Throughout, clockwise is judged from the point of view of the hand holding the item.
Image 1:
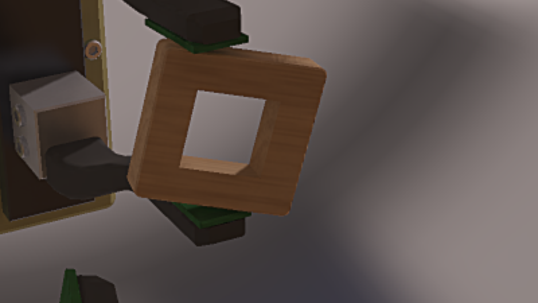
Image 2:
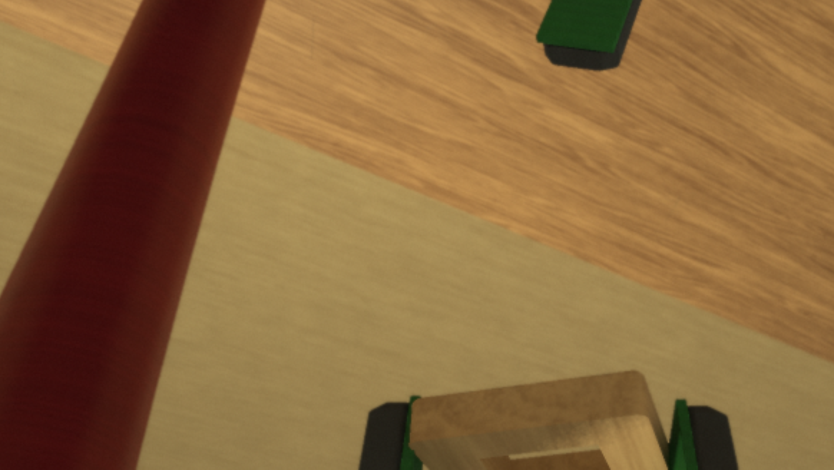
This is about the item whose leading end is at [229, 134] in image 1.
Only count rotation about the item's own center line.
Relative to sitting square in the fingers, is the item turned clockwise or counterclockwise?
Counterclockwise
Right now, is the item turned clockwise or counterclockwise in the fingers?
Counterclockwise
